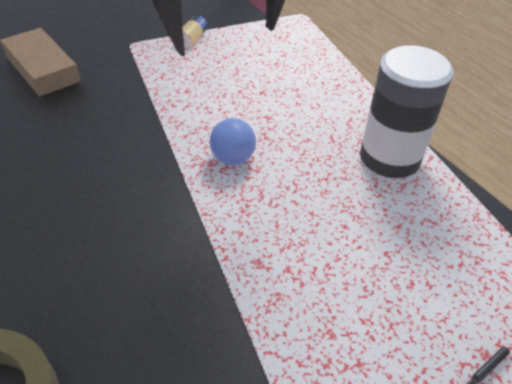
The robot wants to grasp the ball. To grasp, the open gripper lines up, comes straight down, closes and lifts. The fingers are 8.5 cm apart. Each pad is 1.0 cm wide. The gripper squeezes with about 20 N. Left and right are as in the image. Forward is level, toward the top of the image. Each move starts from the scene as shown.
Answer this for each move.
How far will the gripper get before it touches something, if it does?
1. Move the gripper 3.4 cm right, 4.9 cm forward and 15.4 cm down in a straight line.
About 10.6 cm
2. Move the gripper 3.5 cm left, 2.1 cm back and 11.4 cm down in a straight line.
About 9.9 cm
